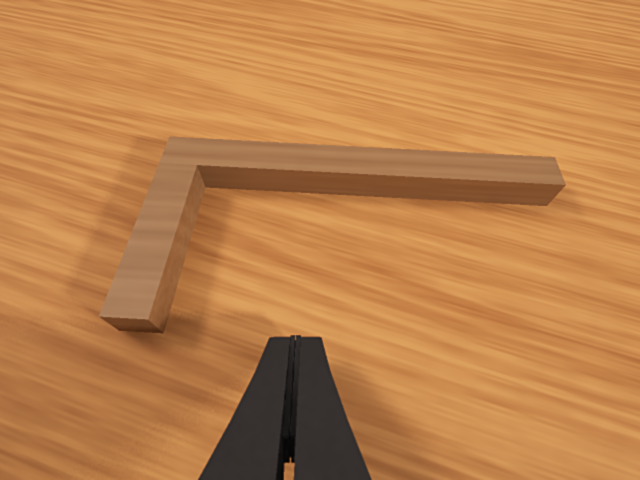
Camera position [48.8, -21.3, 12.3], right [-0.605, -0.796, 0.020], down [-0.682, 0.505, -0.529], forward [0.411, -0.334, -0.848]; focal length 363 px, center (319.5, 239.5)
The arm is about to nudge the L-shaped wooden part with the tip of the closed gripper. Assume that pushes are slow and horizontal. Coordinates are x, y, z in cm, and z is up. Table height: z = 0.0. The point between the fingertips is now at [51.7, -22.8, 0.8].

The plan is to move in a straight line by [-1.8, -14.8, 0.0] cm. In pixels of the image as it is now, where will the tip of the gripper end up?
[601, 172]

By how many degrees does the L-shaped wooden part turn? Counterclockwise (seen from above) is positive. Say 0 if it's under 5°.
0

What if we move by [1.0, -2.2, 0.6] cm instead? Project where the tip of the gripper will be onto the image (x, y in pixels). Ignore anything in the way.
[332, 277]

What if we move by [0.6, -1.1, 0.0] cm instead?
[310, 311]

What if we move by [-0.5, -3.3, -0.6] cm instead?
[379, 305]
